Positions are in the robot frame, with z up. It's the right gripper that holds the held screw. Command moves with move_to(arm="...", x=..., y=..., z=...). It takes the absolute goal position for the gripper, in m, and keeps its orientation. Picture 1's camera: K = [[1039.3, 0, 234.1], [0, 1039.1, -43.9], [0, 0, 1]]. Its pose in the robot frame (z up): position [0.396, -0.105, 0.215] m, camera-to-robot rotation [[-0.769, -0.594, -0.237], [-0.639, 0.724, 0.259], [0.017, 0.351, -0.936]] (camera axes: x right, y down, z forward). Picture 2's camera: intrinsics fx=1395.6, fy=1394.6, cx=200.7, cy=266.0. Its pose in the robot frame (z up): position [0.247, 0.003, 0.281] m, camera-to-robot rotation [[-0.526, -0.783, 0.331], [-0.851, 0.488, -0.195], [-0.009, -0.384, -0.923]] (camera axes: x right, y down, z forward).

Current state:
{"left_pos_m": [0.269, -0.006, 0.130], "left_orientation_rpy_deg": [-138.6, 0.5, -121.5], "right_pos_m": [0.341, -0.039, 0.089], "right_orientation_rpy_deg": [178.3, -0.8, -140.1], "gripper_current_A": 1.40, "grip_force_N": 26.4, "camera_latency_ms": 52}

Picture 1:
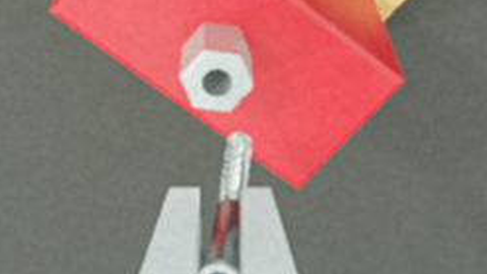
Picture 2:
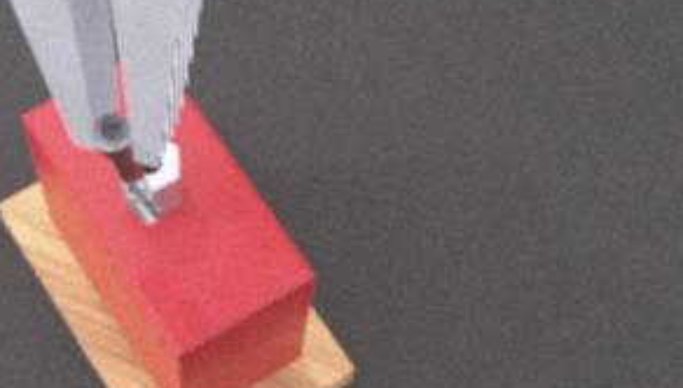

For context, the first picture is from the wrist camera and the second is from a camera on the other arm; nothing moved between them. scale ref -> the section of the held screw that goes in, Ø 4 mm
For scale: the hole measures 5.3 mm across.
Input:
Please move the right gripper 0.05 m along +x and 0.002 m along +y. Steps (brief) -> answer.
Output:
Now at [0.341, -0.039, 0.089]
Move by [0.050, 0.002, 0.000]
x: 0.341 + 0.050 = 0.391
y: -0.039 + 0.002 = -0.037
z: 0.089 + 0.000 = 0.089
Answer: move_to(arm="right", x=0.391, y=-0.037, z=0.089)

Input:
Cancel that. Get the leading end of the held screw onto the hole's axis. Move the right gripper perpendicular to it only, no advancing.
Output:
move_to(arm="right", x=0.350, y=-0.044, z=0.089)
